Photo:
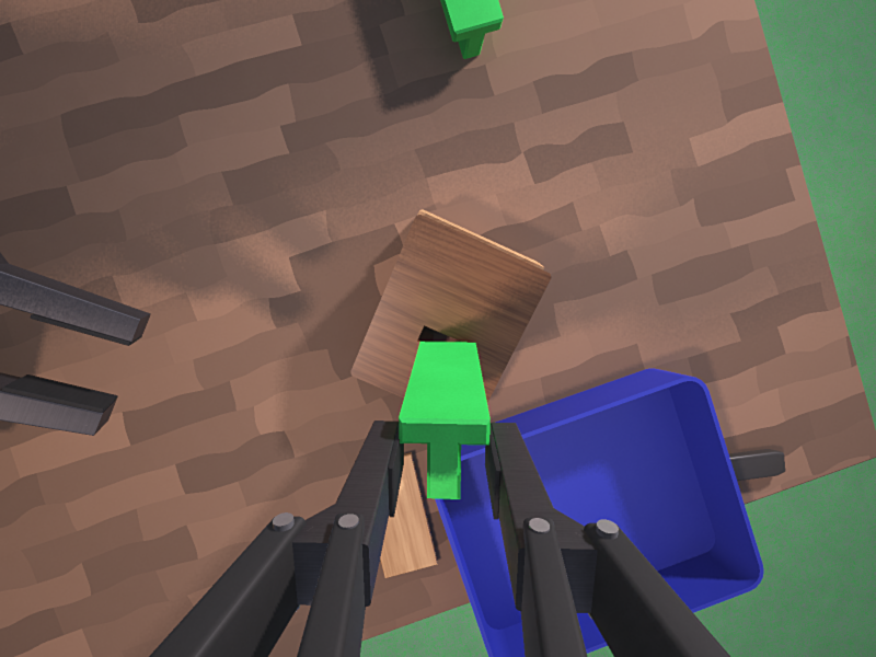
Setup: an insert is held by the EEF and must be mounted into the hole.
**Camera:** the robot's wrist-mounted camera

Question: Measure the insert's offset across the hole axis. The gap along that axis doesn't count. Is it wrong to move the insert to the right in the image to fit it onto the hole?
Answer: Yes

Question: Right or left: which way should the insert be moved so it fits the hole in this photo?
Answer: left

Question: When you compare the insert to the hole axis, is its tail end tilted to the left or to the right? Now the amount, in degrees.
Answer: left, 0.6 degrees

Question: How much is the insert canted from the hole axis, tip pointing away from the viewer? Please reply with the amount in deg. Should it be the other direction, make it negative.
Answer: -0.3

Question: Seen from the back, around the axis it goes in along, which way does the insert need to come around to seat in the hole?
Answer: Clockwise

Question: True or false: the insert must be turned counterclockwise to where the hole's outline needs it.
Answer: False

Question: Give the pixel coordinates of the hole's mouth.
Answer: (438, 360)

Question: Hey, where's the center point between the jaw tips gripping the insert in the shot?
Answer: (444, 443)

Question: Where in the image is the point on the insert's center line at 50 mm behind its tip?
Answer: (446, 405)

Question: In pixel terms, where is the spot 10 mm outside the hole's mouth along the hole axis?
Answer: (437, 366)

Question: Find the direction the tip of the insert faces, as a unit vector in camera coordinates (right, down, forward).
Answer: [0.05, -0.23, 0.97]

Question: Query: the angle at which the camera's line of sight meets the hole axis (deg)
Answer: 18.0 degrees

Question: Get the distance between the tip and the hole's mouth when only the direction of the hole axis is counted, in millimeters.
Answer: 7 mm

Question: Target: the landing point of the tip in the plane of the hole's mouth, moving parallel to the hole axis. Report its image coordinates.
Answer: (447, 363)
